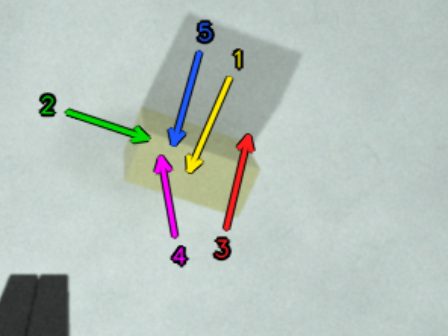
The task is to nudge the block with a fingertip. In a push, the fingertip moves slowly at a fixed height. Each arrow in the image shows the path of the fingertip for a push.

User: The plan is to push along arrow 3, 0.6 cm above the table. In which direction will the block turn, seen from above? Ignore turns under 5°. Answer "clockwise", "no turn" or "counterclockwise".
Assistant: counterclockwise
